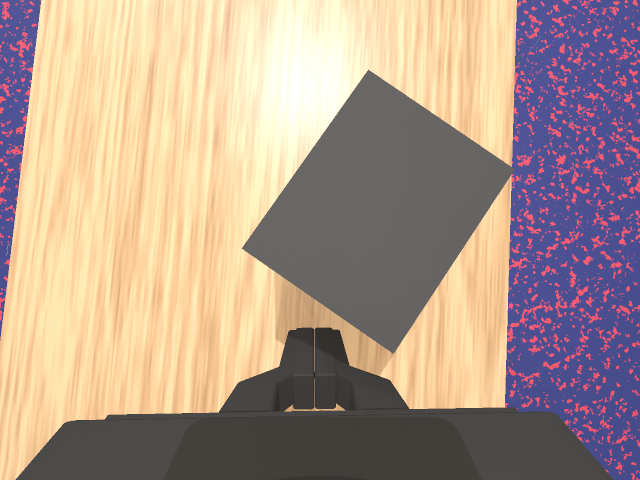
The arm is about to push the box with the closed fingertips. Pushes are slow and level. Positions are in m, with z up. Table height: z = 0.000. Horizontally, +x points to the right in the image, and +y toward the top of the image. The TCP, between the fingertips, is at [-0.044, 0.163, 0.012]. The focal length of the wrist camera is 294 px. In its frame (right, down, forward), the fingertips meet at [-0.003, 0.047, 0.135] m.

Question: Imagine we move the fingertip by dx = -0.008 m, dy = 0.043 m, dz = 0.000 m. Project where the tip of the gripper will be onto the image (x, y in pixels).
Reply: [296, 250]

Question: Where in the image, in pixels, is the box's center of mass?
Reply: [361, 221]

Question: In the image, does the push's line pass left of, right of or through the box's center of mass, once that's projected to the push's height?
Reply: Left of it

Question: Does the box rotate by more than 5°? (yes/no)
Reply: yes

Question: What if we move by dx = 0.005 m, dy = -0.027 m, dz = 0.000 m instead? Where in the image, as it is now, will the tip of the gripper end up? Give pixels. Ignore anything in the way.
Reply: [324, 403]

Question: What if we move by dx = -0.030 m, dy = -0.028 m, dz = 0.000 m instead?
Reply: [246, 406]
